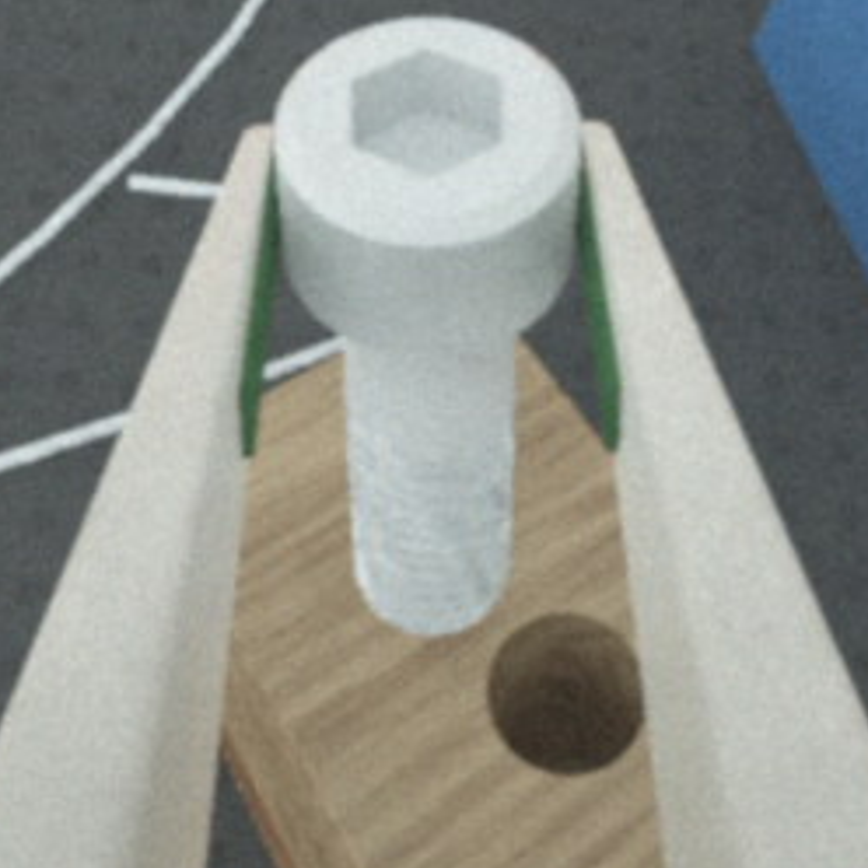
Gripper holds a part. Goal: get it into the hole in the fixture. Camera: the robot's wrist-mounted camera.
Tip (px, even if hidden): (431,563)
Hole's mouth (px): (566,691)
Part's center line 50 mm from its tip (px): (428,235)
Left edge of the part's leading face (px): (360,565)
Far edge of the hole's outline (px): (559,612)
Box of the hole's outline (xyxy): [486, 612, 647, 776]
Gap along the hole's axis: 21.9 mm
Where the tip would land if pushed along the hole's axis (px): (442,670)
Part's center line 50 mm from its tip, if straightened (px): (400,248)
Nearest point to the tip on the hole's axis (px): (565,583)

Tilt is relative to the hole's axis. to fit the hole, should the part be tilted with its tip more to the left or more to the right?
right

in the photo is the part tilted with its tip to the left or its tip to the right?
left

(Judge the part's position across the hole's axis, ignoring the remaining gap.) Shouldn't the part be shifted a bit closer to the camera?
Yes

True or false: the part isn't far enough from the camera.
False

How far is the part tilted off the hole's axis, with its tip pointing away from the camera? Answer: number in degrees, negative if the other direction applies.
-1
